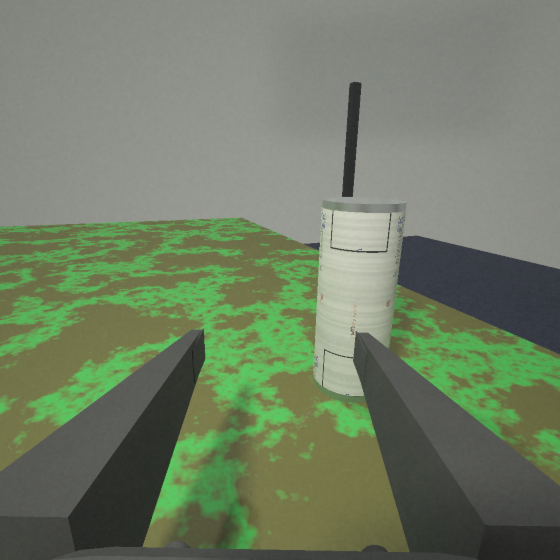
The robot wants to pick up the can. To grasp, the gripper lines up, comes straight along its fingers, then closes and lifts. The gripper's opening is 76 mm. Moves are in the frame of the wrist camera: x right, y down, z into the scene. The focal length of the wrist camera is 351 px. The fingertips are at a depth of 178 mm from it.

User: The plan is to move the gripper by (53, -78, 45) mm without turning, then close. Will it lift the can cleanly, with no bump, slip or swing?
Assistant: Yes
